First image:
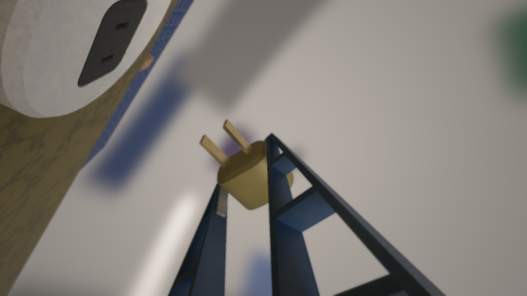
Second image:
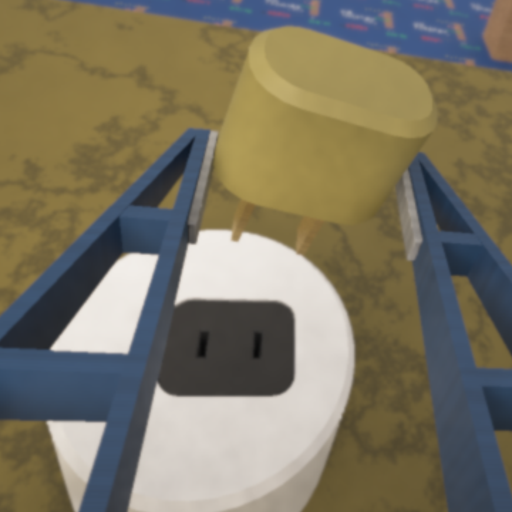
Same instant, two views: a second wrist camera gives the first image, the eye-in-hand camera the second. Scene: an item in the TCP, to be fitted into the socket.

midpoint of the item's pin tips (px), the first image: (213, 130)
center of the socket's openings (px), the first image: (114, 43)
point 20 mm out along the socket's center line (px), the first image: (172, 85)
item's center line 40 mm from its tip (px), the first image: (267, 188)
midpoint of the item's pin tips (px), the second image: (268, 235)
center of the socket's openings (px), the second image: (230, 343)
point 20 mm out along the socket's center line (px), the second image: (235, 292)
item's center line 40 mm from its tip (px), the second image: (346, 82)
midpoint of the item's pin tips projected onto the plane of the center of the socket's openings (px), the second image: (252, 353)
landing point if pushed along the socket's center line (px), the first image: (104, 58)

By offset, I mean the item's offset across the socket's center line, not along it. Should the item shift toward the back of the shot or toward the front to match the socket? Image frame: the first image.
Toward the front

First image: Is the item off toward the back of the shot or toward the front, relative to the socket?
Toward the back

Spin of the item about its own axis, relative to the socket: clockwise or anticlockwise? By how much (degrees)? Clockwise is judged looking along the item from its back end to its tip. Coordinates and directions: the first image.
clockwise, 2 degrees

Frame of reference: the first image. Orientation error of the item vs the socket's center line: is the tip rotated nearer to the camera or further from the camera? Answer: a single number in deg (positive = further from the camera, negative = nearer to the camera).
-1

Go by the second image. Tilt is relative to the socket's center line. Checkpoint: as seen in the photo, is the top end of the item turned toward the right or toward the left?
right

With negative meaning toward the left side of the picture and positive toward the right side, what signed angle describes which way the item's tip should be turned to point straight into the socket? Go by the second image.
+12°
